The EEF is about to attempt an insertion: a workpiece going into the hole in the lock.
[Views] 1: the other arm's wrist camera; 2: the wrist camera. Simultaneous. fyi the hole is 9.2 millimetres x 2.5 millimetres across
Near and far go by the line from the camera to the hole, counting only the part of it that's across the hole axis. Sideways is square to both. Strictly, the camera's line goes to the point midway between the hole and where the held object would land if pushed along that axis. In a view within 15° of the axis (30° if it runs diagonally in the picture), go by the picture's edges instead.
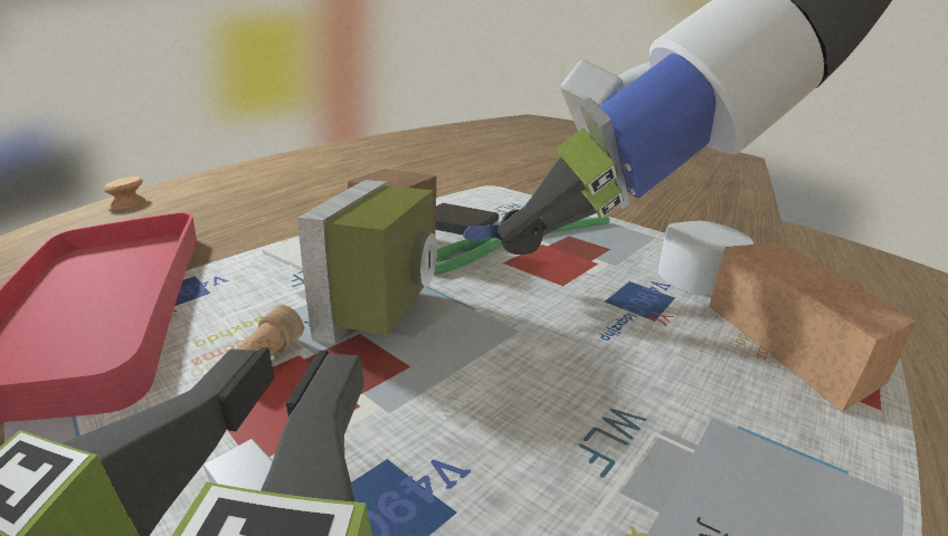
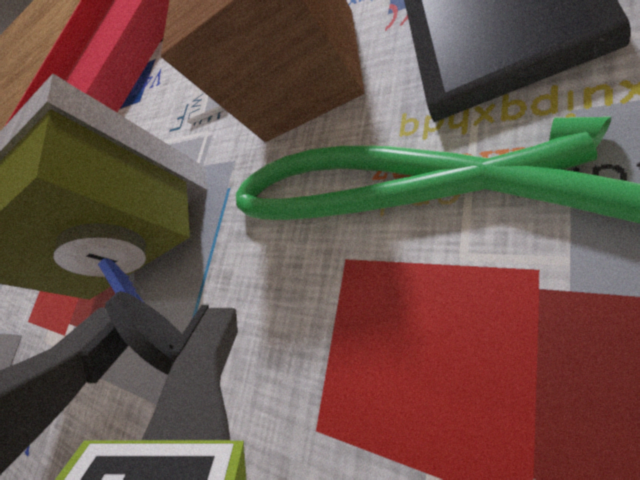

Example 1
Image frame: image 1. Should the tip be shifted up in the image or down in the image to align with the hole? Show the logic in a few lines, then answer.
Tip at (464, 235), hole at (429, 260)
Gap along the axis ≈ 12.1 mm
Pushed straight in, it lands at (440, 232)
Its miss has a component of 28.8 px up in the image
Scale that way ≈ 2.08 px/mm
Offset = 28.8 / 2.08 = 13.8 mm
=> down
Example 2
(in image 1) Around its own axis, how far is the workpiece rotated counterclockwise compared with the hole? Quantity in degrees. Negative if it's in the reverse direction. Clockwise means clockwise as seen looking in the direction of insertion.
-19
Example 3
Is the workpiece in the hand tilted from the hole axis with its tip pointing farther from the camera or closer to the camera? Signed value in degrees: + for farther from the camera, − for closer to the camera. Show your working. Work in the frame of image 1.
If it were straight, the workpiece would be seen about 78° from end-on
It's seen about 111° from end-on
Its rear end leans 111 - 78 = 33° farther from the camera, so its tip points closer to the camera
=> -33
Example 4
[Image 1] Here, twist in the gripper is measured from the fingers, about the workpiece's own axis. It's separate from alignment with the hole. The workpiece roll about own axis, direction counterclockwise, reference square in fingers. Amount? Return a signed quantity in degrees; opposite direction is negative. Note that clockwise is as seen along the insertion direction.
24
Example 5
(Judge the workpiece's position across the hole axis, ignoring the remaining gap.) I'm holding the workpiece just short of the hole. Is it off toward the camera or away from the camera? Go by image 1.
It's off away from the camera.
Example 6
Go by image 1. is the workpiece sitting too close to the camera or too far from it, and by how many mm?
too far from the camera, 13.2 mm
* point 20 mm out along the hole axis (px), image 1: (470, 265)
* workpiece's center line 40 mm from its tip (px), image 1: (535, 231)
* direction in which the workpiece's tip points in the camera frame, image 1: [-0.93, 0.08, -0.37]
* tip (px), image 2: (109, 263)
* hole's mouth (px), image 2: (102, 258)
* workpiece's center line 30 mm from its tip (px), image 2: (154, 331)
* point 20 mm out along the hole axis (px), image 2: (97, 317)
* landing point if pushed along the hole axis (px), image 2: (111, 226)
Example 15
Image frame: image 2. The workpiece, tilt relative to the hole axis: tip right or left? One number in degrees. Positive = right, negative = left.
-18
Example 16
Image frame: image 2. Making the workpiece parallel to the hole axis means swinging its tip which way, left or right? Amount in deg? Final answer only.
right, 18°
